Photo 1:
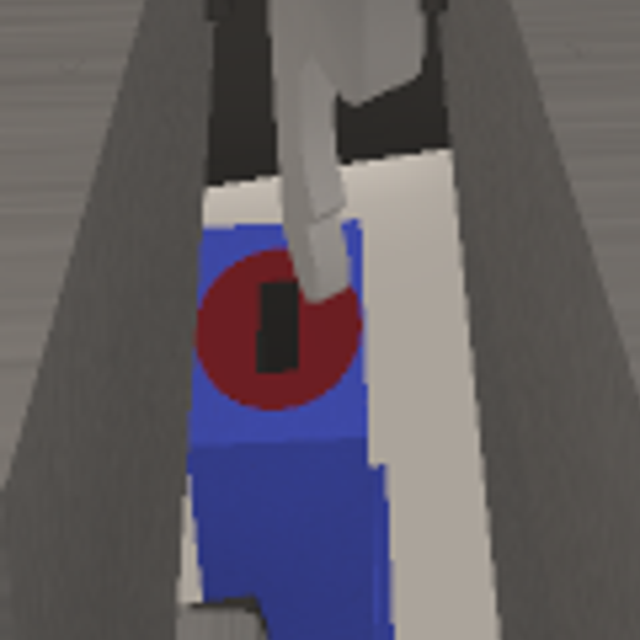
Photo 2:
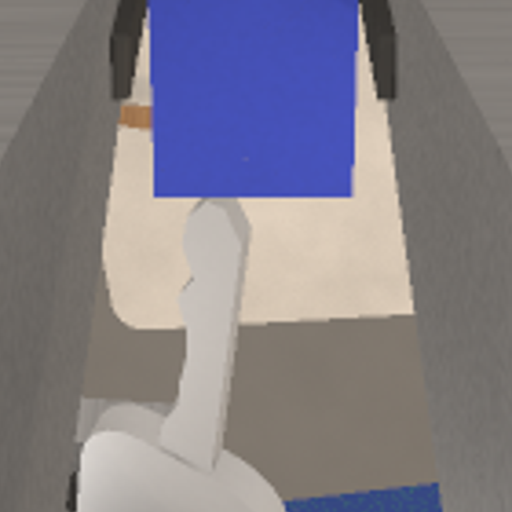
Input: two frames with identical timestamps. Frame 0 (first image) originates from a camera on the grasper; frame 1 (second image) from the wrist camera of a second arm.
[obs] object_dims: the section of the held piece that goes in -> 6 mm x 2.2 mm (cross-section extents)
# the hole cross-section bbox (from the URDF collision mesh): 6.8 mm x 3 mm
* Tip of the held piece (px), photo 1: [317, 282]
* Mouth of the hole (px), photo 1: [278, 325]
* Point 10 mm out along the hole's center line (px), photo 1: [271, 234]
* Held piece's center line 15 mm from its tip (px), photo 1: [311, 153]
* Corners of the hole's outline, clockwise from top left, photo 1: [258, 282], [299, 280], [299, 371], [256, 373]
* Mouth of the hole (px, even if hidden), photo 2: [253, 141]
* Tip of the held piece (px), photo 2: [220, 196]
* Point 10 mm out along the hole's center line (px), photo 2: [253, 232]
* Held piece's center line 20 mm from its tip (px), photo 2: [200, 359]
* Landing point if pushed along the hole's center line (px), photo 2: [219, 115]
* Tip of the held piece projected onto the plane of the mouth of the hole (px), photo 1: [321, 365]
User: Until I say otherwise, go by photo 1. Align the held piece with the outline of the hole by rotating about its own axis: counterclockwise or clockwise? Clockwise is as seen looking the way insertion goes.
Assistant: Clockwise
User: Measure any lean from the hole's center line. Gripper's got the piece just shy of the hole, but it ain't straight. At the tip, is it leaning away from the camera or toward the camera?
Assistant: Away
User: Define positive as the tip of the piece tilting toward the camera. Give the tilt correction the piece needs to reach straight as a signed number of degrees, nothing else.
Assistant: 6
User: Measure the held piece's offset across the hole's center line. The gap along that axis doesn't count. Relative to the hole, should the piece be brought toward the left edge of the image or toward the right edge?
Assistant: It should be brought toward the left edge.
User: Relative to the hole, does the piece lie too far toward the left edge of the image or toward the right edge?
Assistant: It lies too far toward the right edge.
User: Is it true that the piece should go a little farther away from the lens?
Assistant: Yes
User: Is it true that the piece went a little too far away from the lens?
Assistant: No
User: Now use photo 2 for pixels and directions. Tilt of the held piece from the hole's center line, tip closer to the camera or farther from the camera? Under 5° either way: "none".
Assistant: none
